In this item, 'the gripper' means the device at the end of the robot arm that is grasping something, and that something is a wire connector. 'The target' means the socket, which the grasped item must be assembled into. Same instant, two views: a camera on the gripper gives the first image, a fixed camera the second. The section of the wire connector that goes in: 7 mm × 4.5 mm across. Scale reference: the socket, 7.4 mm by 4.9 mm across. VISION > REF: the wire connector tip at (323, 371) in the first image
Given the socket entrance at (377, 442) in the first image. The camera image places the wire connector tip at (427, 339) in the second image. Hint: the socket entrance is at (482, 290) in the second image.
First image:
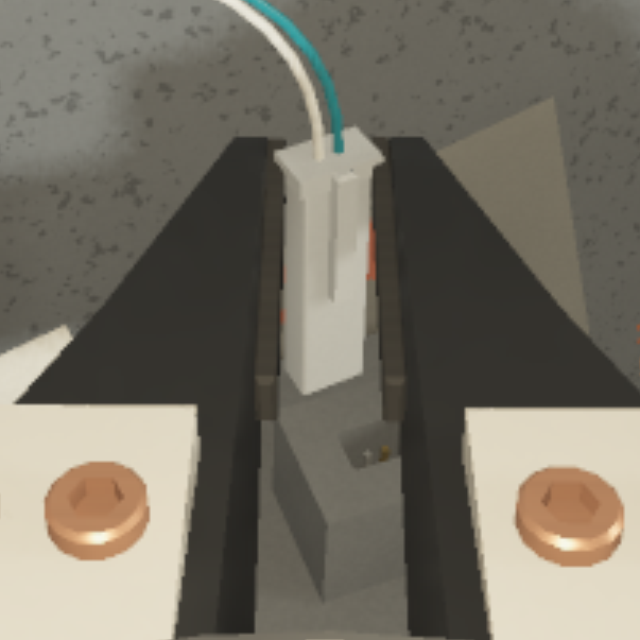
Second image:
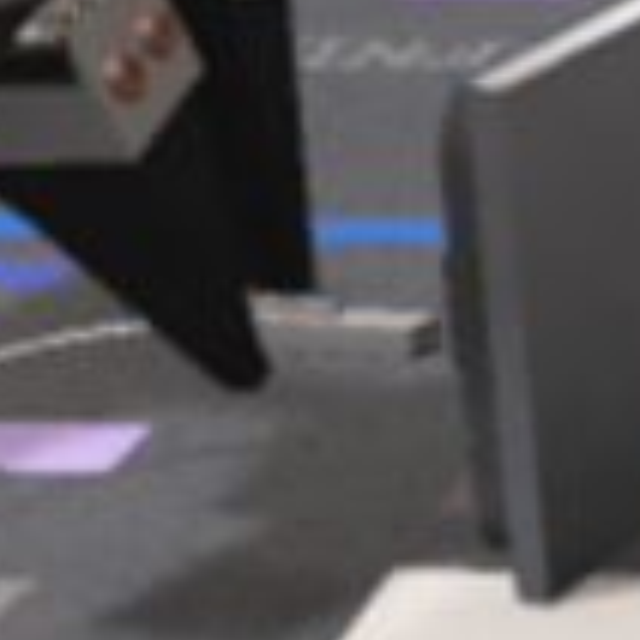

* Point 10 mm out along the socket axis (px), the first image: (383, 378)
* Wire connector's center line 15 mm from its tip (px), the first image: (325, 263)
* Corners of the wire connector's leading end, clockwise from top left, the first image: (282, 368), (342, 345), (363, 374), (303, 397)
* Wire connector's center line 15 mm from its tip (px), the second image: (327, 331)
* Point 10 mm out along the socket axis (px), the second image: (414, 282)
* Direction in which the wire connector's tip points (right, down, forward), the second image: [0.91, 0.12, -0.40]
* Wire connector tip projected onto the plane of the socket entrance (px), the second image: (470, 344)
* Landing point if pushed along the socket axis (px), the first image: (321, 410)
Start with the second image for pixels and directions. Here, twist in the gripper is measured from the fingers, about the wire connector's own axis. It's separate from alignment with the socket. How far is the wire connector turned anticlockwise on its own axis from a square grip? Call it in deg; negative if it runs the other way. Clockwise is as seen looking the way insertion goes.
29
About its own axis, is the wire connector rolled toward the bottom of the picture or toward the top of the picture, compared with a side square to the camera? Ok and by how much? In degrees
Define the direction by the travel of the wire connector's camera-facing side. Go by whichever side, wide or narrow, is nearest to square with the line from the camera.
Hard to tell from this view: probably between 18 deg up and 30 deg down. A closer look or another angle would help.
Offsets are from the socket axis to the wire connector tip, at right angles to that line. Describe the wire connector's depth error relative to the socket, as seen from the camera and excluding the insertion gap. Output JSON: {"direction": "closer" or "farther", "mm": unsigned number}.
{"direction": "closer", "mm": 1}
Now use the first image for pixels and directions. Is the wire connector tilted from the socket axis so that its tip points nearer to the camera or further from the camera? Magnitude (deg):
Nearer, 3 deg
